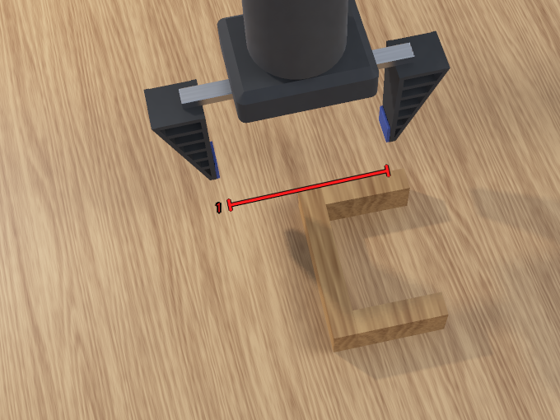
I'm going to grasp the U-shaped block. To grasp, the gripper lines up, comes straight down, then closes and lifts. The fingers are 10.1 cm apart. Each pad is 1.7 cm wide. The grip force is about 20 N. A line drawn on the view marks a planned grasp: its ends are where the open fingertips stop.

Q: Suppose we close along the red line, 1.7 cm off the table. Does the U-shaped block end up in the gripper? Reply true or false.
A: false
